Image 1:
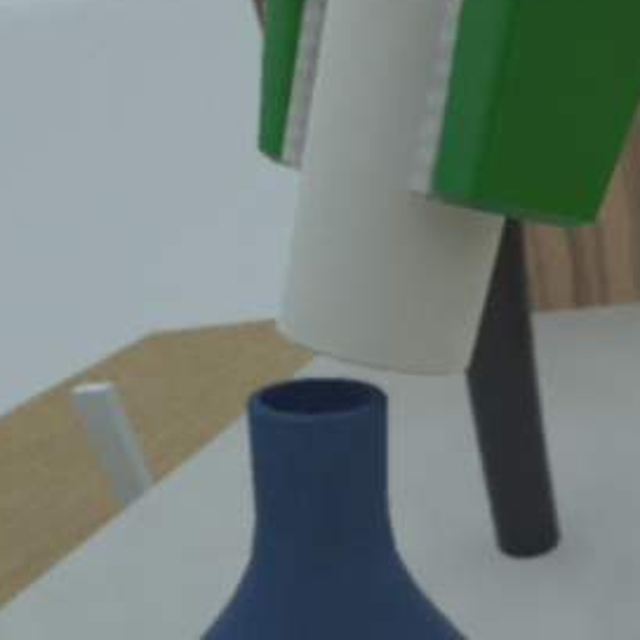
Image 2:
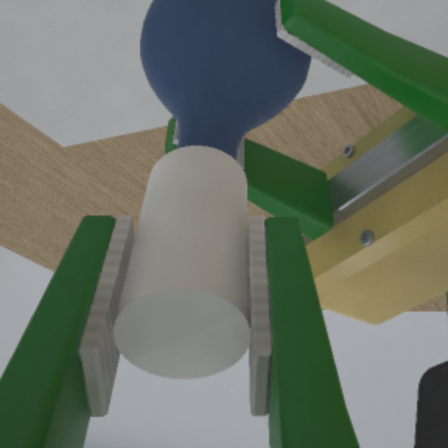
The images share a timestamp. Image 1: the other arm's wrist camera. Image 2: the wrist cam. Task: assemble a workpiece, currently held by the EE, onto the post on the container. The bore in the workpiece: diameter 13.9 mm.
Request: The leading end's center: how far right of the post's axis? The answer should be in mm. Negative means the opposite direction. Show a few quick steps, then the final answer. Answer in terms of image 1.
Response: Leading end at x=372, y=345, post at x=317, y=395
Gap along the axis ≈ 4.0 mm
Pushed straight on, it lands at x=373, y=385
Its miss has a component of 56.1 px right
Scale that way ≈ 10.53 px/mm
Offset = 56.1 / 10.53 = 5.3 mm
Answer: 5.3
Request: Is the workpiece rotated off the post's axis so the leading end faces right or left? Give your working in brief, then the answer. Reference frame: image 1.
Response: Leading end at x=372, y=345
20 mm back along its center line: x=417, y=125
If it were straight, that would be at x=369, y=119
The difference has a component of 48.7 px right
At about 11.52 px/mm, that's 48.7 / 11.52 = 4.2 mm
Its rear end leans asin(4.2 / 20) = 12° that way, so its leading end points left
Answer: left
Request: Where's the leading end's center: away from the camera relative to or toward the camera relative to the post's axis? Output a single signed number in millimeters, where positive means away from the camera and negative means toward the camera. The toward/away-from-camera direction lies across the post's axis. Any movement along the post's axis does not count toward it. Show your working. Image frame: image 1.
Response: Image 1: leading end at x=372, y=345, post at x=317, y=395
Image 2: leading end at x=198, y=184, post at x=200, y=187
Let g be the gap along the axis, d the offset away from image 1's camera, and s the offset to the right in image 1
s ≈ 5.3 mm
In image 1 it looks 4.5 mm out along the axis: 0.95 g + 0.3 d - 0.01 s = 4.5
In image 2 it looks -0.4 mm across the axis (right is positive): -0.92 d + 0.39 s = -0.4
Solving: g = 3.9 mm, d = 2.7 mm
Answer: 2.7
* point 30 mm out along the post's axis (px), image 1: x=302, y=37
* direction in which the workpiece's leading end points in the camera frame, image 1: [-0.20, 0.93, 0.31]
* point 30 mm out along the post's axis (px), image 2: x=170, y=343
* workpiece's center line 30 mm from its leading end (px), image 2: x=182, y=331
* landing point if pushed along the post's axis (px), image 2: x=201, y=168
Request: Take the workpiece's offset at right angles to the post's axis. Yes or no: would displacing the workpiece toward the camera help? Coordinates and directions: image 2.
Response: No
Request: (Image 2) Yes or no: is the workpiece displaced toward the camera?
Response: Yes
